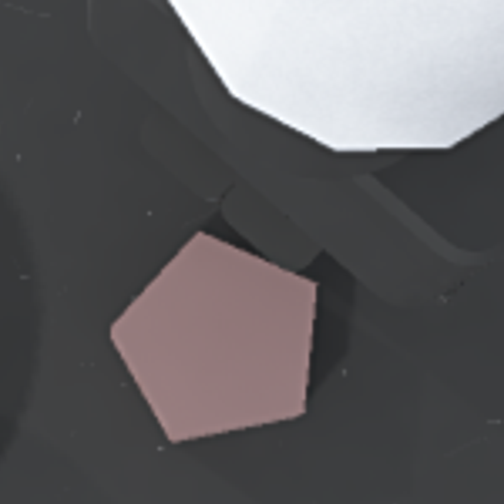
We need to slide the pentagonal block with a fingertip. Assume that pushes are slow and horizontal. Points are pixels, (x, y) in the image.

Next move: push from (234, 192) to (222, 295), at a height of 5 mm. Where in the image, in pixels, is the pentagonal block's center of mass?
(218, 342)

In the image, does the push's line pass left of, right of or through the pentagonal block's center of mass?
Through it

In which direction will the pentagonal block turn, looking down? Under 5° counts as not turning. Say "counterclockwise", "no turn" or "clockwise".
no turn
